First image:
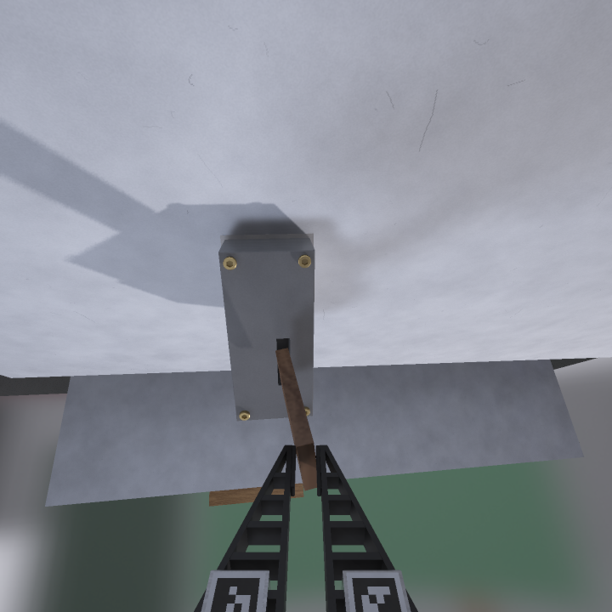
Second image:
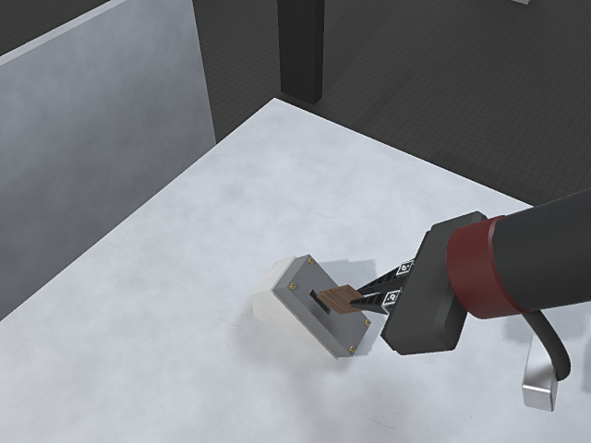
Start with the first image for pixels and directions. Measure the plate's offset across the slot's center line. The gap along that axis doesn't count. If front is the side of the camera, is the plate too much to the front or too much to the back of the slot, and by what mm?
Too much to the front, 3.0 mm.
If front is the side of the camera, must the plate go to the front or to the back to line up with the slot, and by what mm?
To the back, 3.0 mm.
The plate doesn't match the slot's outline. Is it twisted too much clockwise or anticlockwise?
anticlockwise
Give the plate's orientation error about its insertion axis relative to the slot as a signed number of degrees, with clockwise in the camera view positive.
-6.6°
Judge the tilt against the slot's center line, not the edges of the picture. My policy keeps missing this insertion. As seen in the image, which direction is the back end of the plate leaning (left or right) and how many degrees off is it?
Right, 6.8 degrees
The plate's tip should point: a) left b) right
b
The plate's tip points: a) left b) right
a
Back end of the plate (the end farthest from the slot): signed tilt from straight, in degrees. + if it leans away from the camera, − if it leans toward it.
7.6°
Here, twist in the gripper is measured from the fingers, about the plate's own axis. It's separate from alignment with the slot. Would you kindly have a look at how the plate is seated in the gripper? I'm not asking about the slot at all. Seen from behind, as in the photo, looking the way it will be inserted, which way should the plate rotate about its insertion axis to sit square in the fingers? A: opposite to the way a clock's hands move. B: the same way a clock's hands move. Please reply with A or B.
B
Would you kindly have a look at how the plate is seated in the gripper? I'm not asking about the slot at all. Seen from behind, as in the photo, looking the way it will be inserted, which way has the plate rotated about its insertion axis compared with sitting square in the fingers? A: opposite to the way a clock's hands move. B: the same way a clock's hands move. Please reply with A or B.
A
